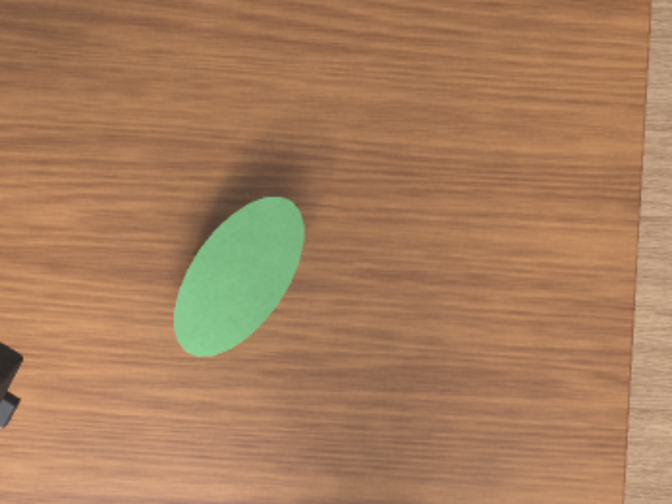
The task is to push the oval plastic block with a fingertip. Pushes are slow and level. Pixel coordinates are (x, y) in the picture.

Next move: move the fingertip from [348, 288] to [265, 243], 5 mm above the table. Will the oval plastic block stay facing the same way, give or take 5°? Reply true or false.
false
